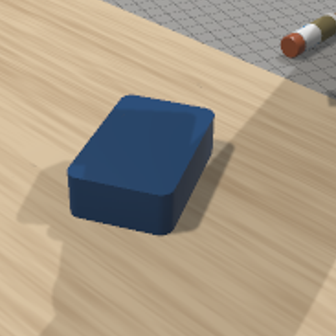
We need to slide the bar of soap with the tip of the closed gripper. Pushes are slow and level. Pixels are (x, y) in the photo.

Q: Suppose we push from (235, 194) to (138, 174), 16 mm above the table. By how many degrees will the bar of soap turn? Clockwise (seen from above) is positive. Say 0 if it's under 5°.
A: 27
